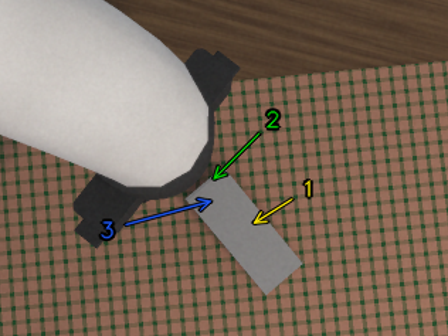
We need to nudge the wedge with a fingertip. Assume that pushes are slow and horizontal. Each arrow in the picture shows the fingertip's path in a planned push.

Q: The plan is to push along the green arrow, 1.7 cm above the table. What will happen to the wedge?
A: It slides, and turns counterclockwise by about 20° (seen from above).
